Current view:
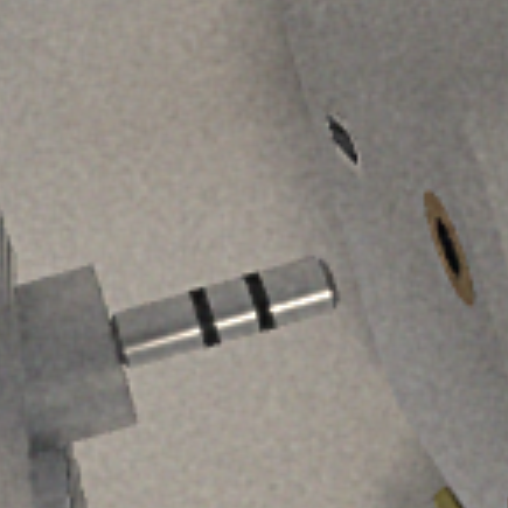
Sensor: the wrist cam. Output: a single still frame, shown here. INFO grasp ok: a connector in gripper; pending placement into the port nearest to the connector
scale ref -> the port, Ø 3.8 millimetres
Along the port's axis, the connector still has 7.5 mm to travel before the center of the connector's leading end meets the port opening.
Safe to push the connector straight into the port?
Yes. It's lined up and straight, so slide it straight in.
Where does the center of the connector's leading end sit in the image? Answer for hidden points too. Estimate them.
(331, 281)
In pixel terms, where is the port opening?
(448, 247)
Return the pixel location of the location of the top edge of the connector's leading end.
(325, 261)
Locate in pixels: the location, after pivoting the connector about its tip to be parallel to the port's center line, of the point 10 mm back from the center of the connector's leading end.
(176, 326)
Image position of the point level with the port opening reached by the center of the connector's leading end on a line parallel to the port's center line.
(449, 247)
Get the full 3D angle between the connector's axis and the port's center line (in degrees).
0
